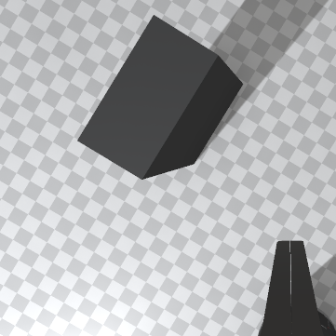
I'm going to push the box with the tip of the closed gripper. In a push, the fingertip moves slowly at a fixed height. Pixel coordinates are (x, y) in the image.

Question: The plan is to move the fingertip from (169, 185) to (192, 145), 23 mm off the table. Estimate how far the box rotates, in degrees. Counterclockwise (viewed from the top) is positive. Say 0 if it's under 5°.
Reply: 11
